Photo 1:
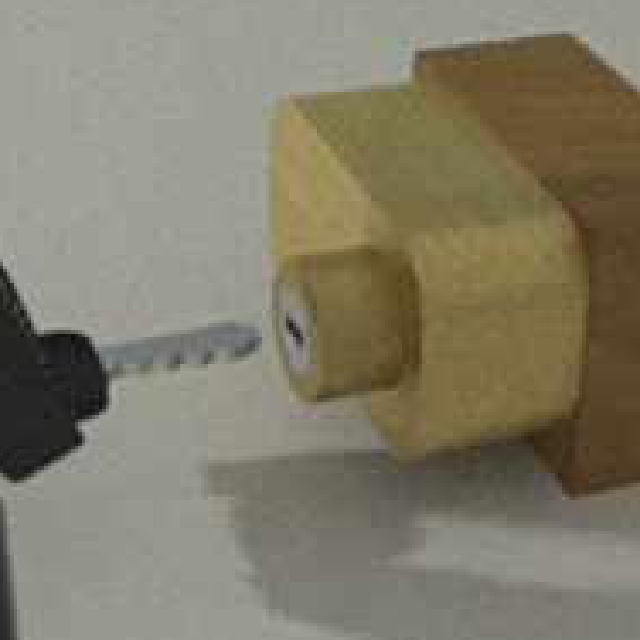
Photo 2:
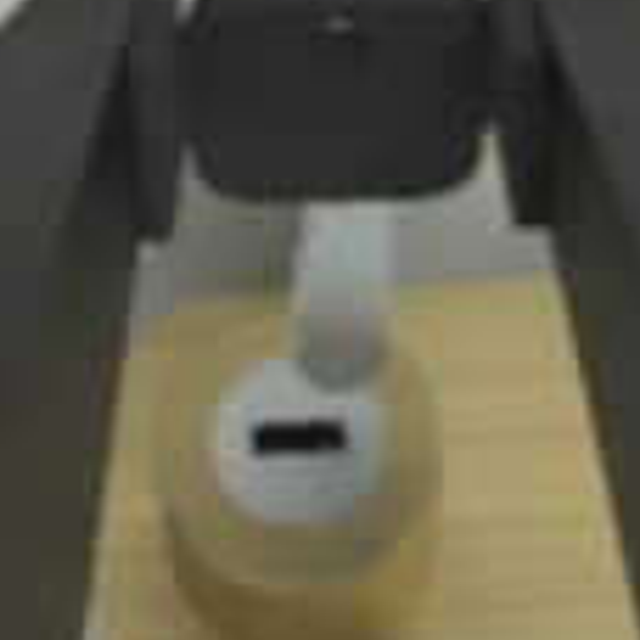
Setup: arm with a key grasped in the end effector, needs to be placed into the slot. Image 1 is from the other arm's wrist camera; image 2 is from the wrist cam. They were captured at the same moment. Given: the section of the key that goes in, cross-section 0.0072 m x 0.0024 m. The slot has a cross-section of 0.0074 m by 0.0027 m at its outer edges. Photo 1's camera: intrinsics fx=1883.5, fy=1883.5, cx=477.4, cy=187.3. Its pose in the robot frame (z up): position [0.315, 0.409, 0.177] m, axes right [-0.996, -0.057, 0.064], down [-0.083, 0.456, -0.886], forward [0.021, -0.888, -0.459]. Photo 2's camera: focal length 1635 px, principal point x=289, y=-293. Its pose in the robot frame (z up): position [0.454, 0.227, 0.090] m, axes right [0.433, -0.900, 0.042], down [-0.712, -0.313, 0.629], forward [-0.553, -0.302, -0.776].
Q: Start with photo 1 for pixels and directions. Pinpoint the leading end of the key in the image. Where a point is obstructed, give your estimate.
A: x=257, y=337

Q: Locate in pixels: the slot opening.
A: x=295, y=331

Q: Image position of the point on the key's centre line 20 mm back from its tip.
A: x=125, y=363

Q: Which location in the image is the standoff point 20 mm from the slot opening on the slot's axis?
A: x=163, y=355

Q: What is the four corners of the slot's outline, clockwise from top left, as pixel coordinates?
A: x=286, y=311, x=303, y=336, x=303, y=352, x=286, y=326

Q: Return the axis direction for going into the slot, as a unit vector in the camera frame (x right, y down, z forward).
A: [0.91, -0.14, 0.39]

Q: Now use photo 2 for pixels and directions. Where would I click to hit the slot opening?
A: x=297, y=437

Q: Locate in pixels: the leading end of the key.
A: x=336, y=379

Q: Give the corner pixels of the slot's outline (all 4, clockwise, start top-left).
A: x=248, y=423, x=345, y=417, x=347, y=452, x=249, y=457

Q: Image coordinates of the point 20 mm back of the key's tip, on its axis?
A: x=336, y=215

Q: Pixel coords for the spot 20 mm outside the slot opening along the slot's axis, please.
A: x=288, y=292

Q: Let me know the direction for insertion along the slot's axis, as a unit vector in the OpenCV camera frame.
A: [0.04, 0.78, 0.63]

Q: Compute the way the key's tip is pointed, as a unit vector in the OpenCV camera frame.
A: [0.02, 0.80, 0.60]

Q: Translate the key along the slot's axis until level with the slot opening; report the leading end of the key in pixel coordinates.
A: x=337, y=411

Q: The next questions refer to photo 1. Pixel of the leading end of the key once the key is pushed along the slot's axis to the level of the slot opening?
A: x=287, y=331

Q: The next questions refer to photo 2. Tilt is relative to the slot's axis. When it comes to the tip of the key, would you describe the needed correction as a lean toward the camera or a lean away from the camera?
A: Away

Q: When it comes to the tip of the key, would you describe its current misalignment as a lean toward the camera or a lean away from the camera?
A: Toward

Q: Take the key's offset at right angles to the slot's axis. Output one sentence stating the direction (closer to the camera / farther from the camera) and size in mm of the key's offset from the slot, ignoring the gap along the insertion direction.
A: The key is 1.9 mm farther from the camera.

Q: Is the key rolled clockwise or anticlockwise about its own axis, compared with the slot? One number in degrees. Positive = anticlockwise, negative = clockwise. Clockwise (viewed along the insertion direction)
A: -2

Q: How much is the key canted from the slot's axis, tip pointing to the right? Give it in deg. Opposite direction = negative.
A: -1
